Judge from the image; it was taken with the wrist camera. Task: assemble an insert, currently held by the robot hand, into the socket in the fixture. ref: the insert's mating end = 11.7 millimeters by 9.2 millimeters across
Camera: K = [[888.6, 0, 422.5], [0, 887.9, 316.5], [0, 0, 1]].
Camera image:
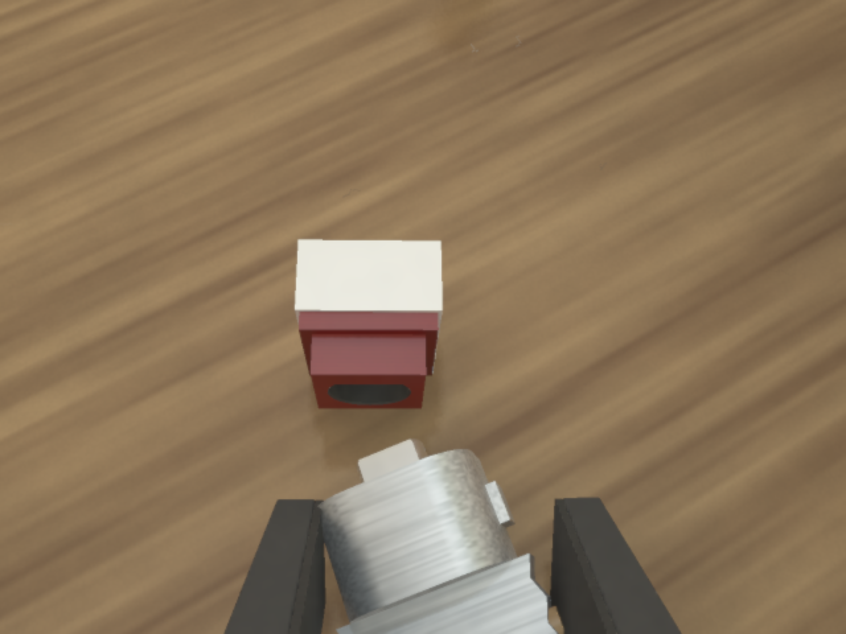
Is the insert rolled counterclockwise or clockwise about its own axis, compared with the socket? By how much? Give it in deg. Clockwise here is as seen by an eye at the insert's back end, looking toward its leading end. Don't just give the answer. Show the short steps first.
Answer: Across its leading end, its midline runs from x=358, y=465 to x=419, y=440
Matched to the socket, that would run from x=357, y=463 to x=420, y=441
So it's rolled about 14° counterclockwise
=> counterclockwise, 14 degrees
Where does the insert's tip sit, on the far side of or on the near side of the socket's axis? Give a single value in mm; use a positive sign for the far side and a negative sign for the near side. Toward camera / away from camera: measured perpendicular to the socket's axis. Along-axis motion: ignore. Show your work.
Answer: Leading end at x=388, y=452, socket at x=369, y=392
Gap along the axis ≈ 9.6 mm
Pushed straight in, it lands at x=389, y=397
Its miss has a component of 4.4 px to the far side
Scale that way ≈ 1.83 px/mm
Offset = 4.4 / 1.83 = 2.4 mm
=> 2.4
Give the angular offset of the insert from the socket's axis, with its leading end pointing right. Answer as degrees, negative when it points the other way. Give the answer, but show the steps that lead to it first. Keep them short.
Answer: Leading end at x=388, y=452
20 mm back along its center line: x=430, y=569
If it were straight, that would be at x=388, y=577
The difference has a component of 41.8 px right
At about 6.33 px/mm, that's 41.8 / 6.33 = 6.6 mm
Its back end leans asin(6.6 / 20) = 19° that way, so its leading end points left
=> -19
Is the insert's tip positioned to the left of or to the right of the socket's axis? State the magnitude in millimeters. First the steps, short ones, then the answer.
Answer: Leading end at x=388, y=452, socket at x=369, y=392
Gap along the axis ≈ 9.6 mm
Pushed straight in, it lands at x=389, y=397
Its miss has a component of 19.7 px right
Scale that way ≈ 5.92 px/mm
Offset = 19.7 / 5.92 = 3.3 mm
=> right, 3.3 mm
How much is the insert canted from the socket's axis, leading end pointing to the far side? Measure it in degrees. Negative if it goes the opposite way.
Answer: 0
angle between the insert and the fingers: 56 degrees
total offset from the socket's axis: 4.1 mm
